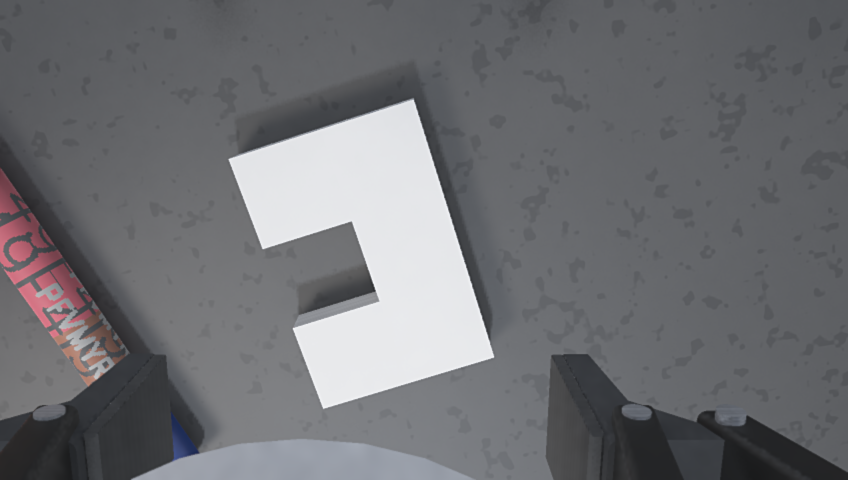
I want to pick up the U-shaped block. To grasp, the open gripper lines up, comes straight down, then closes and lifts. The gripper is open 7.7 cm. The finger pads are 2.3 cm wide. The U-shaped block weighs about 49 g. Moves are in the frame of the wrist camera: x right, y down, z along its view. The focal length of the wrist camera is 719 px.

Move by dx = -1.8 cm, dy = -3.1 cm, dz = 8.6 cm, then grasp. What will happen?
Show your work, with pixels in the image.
Open fingertips: (208, 248) and (446, 249)
Their height above the table: 0.5 cm
Way in: a finger hits the U-shaped block at (449, 220).
Answer: A finger hits the U-shaped block on the way in.

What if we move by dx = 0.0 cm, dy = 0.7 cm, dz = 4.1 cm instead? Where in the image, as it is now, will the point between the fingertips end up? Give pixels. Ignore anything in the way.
(374, 395)

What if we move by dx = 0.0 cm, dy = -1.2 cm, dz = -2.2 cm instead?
(349, 366)

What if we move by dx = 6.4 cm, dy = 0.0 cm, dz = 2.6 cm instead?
(637, 381)

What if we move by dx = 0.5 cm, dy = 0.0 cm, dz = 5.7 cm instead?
(396, 359)

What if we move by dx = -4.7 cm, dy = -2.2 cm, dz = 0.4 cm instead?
(138, 299)
